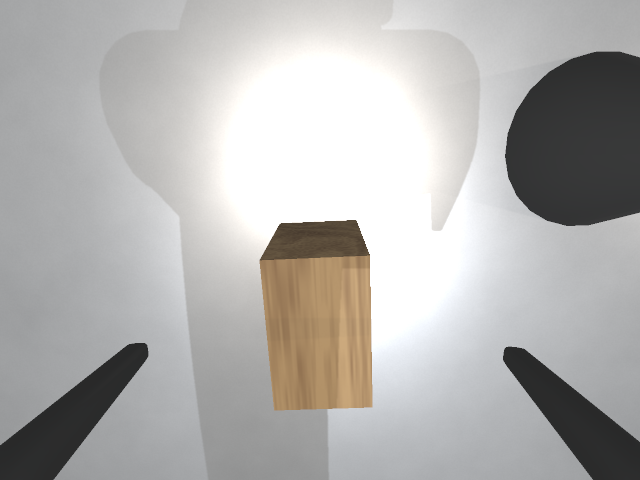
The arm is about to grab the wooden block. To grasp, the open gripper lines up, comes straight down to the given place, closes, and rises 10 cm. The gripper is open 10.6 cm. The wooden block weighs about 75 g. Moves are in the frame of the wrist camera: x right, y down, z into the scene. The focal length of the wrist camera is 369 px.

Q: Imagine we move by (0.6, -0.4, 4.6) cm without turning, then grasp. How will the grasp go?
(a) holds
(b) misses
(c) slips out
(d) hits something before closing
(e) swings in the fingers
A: a

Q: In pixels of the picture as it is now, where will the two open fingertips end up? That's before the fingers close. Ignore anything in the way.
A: (213, 309) and (464, 311)

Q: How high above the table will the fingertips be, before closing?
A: 3.1 cm
